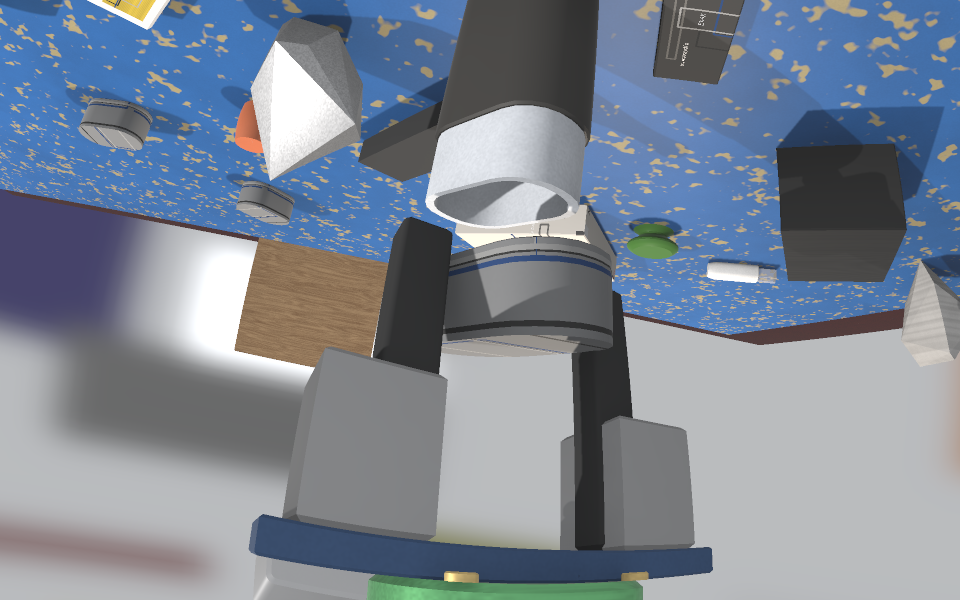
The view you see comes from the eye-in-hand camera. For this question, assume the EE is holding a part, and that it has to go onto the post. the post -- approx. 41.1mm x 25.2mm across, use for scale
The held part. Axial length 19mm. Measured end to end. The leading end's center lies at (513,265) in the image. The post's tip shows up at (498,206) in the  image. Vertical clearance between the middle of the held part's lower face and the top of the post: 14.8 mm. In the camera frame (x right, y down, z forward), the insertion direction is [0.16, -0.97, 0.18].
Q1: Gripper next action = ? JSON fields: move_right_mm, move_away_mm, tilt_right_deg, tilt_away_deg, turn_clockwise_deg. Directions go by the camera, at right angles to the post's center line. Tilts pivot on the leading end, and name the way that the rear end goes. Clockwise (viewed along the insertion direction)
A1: {"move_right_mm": -5.7, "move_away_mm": 1.6, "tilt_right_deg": -7, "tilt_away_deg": 2, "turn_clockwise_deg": 2}
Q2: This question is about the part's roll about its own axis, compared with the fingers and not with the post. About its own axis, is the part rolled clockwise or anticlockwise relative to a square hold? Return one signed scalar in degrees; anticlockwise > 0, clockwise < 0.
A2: -18.7
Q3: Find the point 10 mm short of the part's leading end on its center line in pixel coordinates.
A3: (512,308)
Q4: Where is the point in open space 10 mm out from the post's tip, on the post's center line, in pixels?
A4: (492,244)
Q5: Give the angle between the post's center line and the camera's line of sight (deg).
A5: 68.7°
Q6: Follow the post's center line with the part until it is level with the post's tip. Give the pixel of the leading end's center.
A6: (522,207)
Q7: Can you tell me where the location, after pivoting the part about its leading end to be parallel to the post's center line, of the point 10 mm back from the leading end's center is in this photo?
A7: (507,307)
